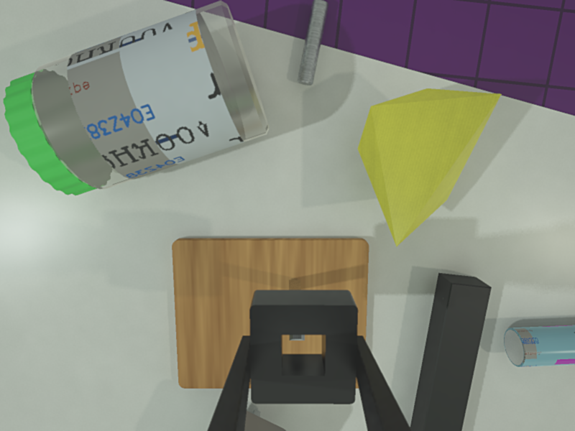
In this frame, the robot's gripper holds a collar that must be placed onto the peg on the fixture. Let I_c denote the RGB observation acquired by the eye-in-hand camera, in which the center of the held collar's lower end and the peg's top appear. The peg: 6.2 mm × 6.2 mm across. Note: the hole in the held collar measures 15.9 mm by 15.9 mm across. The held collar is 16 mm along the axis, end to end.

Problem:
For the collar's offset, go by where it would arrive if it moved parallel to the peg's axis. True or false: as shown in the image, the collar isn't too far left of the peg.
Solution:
True
